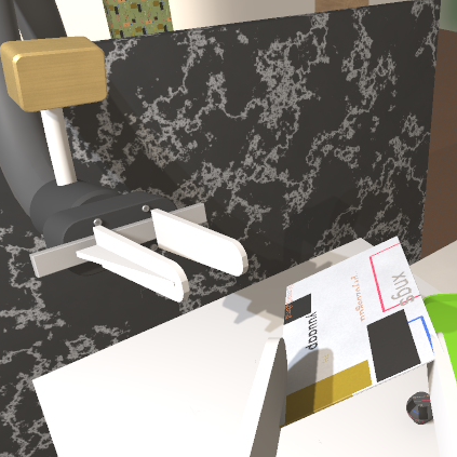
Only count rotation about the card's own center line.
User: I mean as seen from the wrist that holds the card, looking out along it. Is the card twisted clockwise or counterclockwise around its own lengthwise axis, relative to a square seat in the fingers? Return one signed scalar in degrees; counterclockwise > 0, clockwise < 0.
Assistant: +22.7
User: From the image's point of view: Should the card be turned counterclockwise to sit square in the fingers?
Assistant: No
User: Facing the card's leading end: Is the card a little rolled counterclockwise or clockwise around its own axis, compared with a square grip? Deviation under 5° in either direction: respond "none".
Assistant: Clockwise
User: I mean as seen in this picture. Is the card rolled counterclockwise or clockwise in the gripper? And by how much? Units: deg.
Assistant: 22.7° counterclockwise
